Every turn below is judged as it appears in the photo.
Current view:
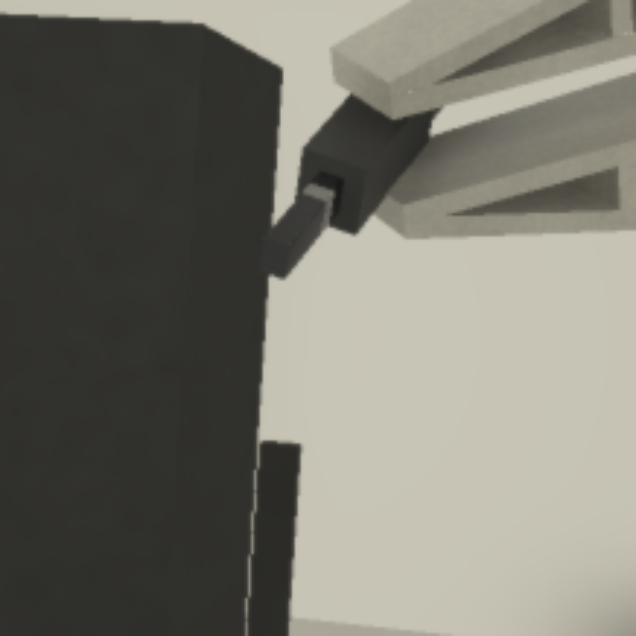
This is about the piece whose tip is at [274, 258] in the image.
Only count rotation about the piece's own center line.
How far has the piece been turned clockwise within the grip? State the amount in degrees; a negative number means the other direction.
+17
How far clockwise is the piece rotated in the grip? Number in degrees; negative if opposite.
+17
